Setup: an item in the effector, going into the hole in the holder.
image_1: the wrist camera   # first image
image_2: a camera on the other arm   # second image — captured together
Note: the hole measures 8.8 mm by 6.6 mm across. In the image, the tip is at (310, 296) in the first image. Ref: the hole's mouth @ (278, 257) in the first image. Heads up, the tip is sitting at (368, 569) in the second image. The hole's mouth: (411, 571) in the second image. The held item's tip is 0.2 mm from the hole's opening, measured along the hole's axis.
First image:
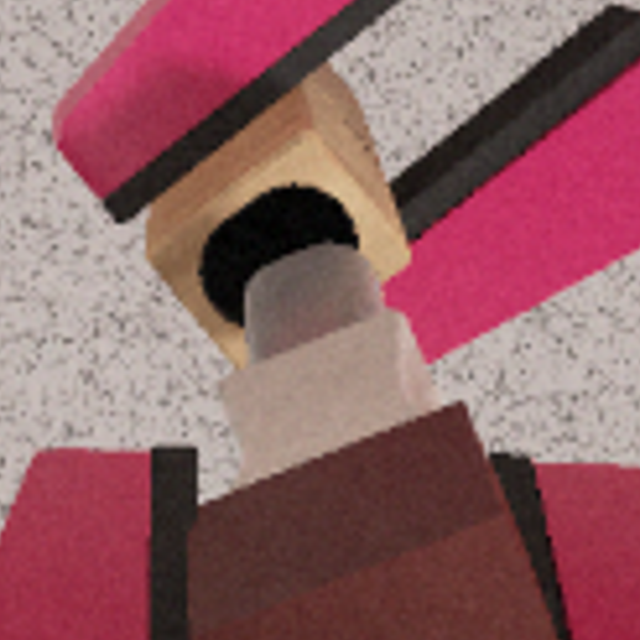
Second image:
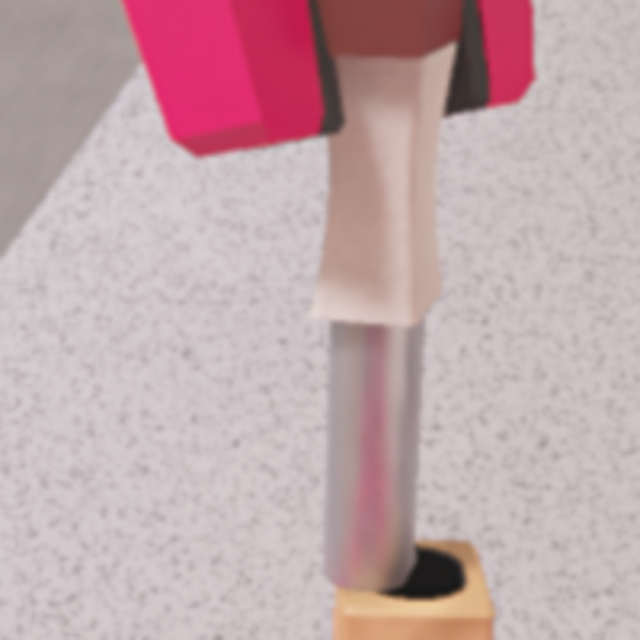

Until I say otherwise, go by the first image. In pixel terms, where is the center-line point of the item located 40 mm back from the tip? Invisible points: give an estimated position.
(364, 583)
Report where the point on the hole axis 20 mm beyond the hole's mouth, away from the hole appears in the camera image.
(296, 372)
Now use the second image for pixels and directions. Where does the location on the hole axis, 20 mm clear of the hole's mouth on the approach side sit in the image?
(426, 270)
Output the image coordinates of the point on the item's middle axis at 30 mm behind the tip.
(386, 100)
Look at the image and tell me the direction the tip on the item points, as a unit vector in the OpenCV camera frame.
[-0.01, 0.94, 0.33]
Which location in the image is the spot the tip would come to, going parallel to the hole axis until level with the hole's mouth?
(368, 571)
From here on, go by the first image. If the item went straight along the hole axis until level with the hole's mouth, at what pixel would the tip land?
(310, 296)
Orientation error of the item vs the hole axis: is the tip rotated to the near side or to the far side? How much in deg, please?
0 deg
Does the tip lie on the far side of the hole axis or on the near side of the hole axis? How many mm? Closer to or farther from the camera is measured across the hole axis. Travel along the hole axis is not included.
Far side, 2.5 mm
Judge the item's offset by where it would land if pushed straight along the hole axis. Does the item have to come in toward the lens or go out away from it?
in
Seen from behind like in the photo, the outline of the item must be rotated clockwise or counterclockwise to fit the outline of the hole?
counterclockwise
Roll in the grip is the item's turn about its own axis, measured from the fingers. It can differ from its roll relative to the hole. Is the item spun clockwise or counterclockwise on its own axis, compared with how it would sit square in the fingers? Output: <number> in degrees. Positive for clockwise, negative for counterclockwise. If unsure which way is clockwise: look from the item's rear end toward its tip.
-25
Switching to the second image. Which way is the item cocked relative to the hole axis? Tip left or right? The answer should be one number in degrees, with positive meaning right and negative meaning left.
0
